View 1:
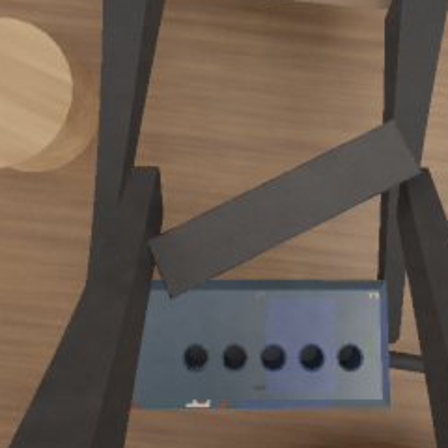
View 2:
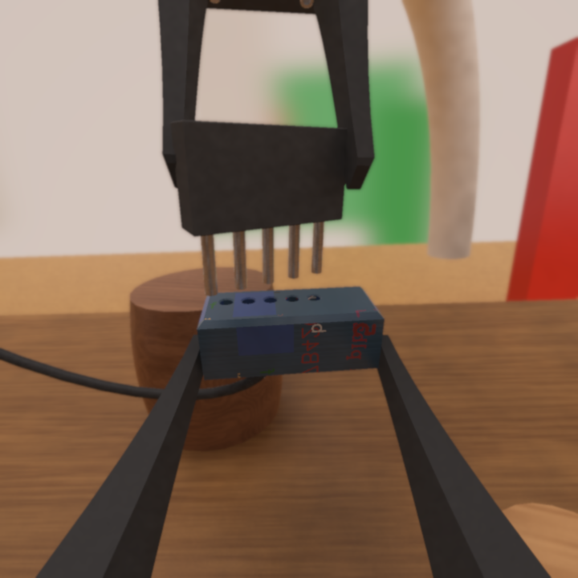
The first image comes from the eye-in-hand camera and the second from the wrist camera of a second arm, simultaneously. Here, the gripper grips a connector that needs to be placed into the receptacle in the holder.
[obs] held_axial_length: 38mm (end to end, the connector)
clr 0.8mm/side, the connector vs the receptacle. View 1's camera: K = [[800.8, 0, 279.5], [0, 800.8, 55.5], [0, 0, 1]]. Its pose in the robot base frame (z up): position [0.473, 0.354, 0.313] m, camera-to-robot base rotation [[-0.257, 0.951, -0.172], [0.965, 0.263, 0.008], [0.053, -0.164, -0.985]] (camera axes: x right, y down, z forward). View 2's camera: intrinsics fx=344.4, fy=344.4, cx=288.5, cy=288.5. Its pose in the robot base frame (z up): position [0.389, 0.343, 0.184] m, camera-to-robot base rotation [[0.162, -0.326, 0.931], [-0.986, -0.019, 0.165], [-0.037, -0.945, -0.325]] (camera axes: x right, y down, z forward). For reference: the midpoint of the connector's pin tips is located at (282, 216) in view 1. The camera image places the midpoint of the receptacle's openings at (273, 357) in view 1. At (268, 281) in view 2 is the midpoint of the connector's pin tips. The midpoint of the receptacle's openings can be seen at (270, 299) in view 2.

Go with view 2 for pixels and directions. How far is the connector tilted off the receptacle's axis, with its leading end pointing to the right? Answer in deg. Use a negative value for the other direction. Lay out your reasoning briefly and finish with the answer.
Leading end at (268, 281)
30 mm back along its center line: (267, 164)
If it were straight, that would be at (263, 164)
The difference has a component of 3.6 px to the right
At about 4.25 px/mm, that's 3.6 / 4.25 = 0.8 mm
Its tail end leans asin(0.8 / 30) = 2° that way, so its leading end points to the left
So: -2

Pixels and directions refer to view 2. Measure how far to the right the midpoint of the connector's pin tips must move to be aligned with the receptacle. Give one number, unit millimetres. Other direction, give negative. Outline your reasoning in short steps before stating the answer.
Leading end at (268, 281), receptacle at (270, 299)
Gap along the axis ≈ 18.7 mm
Pushed straight in, it lands at (270, 340)
Its miss has a component of 1.5 px to the left
Scale that way ≈ 3.04 px/mm
Offset = 1.5 / 3.04 = 0.5 mm
So: 0.5

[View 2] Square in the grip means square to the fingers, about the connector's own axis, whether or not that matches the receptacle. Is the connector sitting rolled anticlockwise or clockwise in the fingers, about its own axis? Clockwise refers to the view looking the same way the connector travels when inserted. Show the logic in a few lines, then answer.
Across its leading end, its midline runs from (205, 294) to (320, 271)
Square in the fingers, that would run from (202, 283) to (332, 280)
So it's rolled about 26° anticlockwise
So: Anticlockwise

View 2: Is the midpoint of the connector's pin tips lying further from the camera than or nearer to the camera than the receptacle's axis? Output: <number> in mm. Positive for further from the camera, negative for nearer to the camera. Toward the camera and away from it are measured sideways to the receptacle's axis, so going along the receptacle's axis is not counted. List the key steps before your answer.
Leading end at (268, 281), receptacle at (270, 299)
Gap along the axis ≈ 18.7 mm
Pushed straight in, it lands at (270, 340)
Its miss has a component of 40.7 px nearer to the camera
Scale that way ≈ 1.48 px/mm
Offset = 40.7 / 1.48 = 27.5 mm
So: -27.5

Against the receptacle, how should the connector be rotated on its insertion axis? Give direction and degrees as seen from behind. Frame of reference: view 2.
Clockwise 26°
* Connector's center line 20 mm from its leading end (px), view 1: (283, 212)
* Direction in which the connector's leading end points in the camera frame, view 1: [-0.01, 0.23, 0.97]
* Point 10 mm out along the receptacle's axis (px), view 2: (269, 274)
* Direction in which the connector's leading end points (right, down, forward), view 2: [-0.02, 0.92, 0.39]
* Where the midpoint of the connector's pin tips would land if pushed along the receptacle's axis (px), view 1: (279, 222)

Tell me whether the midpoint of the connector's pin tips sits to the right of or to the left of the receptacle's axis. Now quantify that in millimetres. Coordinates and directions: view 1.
1.3 mm right

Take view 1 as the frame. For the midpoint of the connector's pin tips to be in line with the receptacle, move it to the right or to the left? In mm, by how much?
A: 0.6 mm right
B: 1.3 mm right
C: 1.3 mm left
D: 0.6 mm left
C
